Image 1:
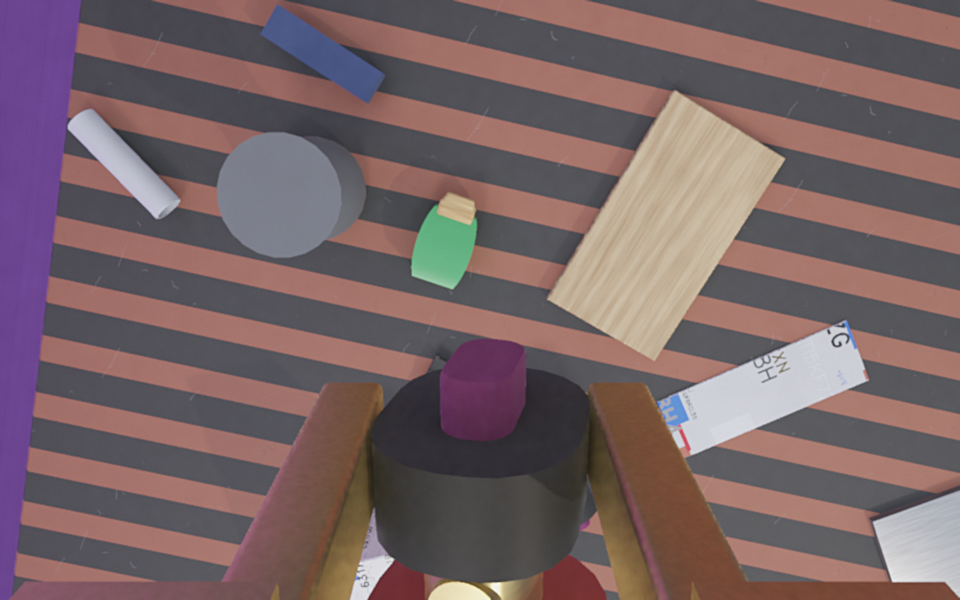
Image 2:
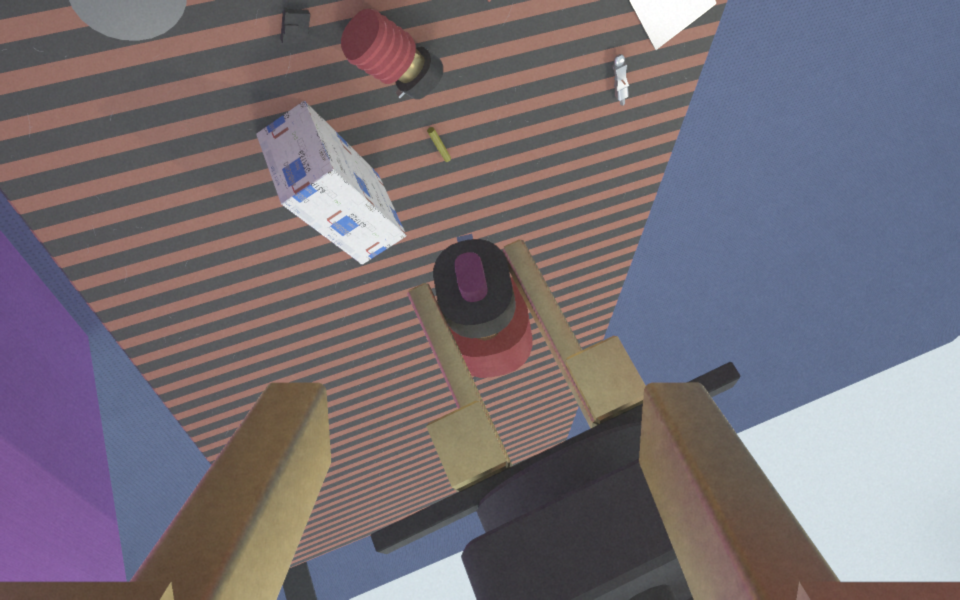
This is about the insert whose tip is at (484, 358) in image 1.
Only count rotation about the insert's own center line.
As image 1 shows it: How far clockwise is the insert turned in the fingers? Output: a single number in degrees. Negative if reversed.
14

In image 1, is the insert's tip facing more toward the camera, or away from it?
Toward
